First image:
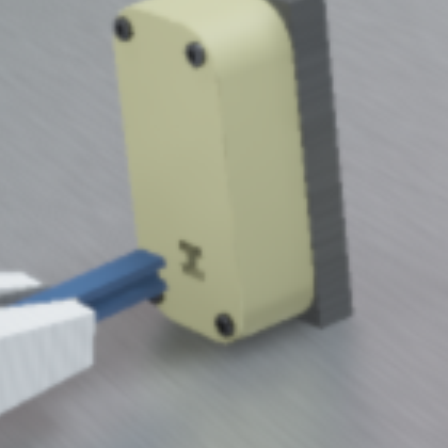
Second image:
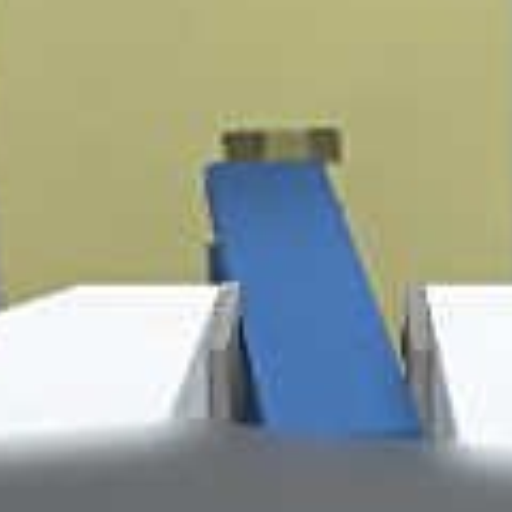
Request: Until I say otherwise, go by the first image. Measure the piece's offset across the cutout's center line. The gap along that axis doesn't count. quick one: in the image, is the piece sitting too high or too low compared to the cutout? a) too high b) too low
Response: a
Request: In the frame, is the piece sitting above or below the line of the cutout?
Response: Above
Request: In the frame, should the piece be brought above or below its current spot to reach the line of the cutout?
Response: Below
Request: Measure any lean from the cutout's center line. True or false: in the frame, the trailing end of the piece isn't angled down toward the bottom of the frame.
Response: False
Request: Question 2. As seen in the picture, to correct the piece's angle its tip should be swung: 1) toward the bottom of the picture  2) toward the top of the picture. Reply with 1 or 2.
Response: 1
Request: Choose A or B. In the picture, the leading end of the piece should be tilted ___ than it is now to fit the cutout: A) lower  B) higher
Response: A
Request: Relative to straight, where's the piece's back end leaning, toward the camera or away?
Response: It's leaning toward the camera.
